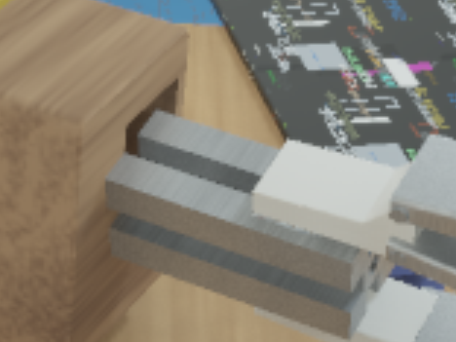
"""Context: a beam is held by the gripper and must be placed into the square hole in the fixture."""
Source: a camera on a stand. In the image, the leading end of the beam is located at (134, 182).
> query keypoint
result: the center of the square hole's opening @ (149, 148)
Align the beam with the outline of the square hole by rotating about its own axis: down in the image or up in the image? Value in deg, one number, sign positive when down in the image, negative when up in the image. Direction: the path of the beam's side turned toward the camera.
-13
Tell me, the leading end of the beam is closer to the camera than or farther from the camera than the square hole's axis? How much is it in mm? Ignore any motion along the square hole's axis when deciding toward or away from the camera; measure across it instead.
Unclear from this view: probably between 8.0 mm closer and 2.0 mm farther. A closer look or another angle would help.
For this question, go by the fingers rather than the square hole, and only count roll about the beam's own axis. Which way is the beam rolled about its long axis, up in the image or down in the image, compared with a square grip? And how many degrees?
0°
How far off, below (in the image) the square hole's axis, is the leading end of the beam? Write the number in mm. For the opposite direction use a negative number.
10.4
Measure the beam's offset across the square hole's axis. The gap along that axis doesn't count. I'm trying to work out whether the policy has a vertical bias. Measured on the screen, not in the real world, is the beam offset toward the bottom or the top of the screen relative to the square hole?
Bottom
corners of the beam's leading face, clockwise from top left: (156, 109), (161, 186), (111, 255), (104, 178)
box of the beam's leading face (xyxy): [104, 109, 161, 255]
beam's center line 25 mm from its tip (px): (214, 210)
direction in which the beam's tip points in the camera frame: [-0.86, -0.30, 0.41]
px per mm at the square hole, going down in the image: 3.6
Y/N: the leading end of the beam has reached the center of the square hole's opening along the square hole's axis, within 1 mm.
yes
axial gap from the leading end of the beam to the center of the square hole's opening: 0.4 mm
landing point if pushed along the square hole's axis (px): (132, 182)
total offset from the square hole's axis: 11.1 mm
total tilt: 1°
